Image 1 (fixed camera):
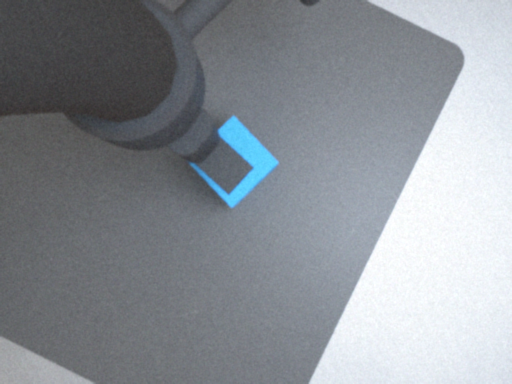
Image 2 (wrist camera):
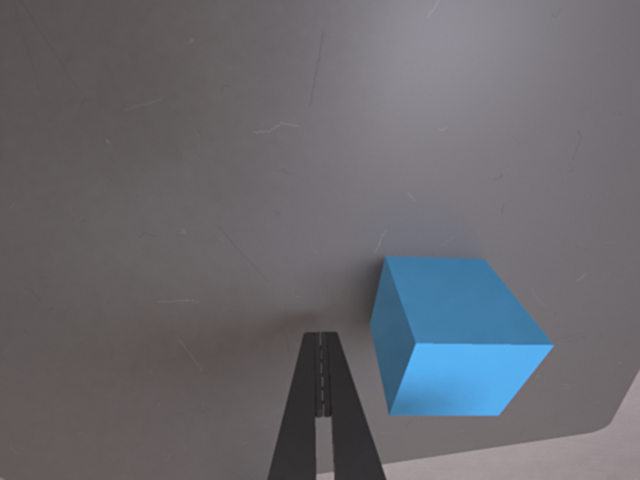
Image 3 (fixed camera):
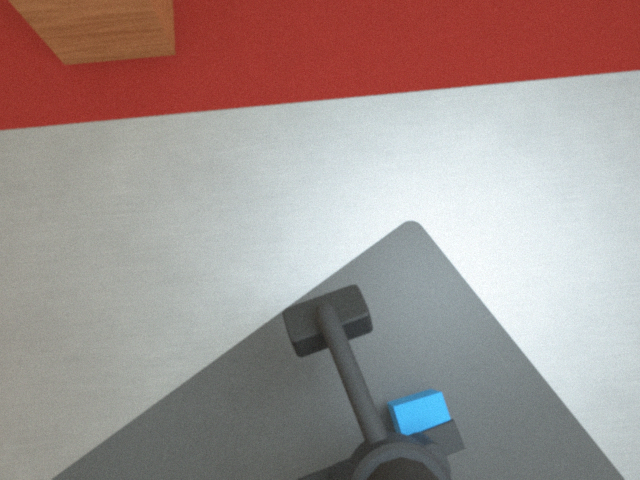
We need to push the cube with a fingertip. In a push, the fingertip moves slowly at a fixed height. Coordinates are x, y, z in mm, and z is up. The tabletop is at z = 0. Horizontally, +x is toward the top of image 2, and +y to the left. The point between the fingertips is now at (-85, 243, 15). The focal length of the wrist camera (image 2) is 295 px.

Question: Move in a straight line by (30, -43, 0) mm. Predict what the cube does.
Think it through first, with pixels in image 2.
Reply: The push goes from (320, 334) to (442, 277).
In image 2, it goes mostly right.
The center of mass is at (439, 332). Projected to the push's height, it's at (434, 321).
The push's line passes above the center of mass.
Pushing right, above the center of mass, turns it clockwise.
Answer: It slides, and turns clockwise by about 40° (seen from above).

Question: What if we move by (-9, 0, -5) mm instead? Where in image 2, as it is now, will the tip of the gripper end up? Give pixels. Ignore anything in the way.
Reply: (320, 337)

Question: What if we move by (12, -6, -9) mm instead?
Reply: (334, 295)

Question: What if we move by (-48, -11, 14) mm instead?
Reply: (345, 427)

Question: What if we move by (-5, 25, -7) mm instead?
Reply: (261, 330)
